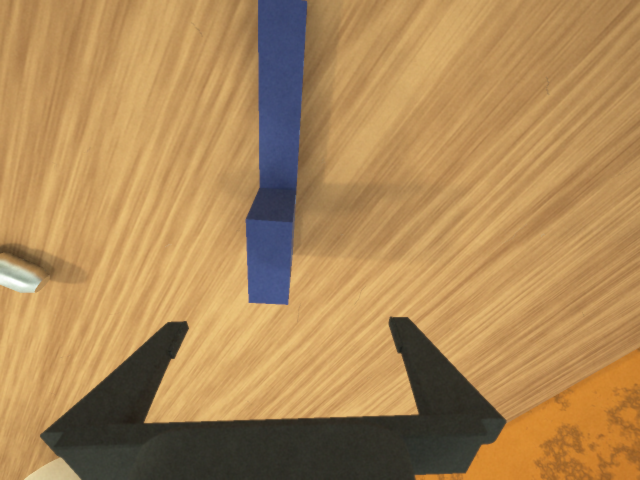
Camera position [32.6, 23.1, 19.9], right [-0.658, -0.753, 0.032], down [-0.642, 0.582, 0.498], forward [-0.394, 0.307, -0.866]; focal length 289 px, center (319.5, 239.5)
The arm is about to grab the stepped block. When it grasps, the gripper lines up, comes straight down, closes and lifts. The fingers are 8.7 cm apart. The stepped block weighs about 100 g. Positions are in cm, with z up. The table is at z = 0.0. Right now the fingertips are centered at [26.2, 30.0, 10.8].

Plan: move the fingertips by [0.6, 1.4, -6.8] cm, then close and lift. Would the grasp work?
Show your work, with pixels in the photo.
Open fingertips: [206, 250] and [341, 248]
Their height above the table: 3.9 cm
Way in: clear.
The fingers overlap it by 2.0 cm from their tips.
Width at the pads: 2.5 cm
Once gripped, the pads press on it about 5° from head-on.
Weight: about 100 g
Center of mass: [275, 212], 2.0 cm horizontally from the middle of where it's gripped
The pads can hold that.
Answer: Yes
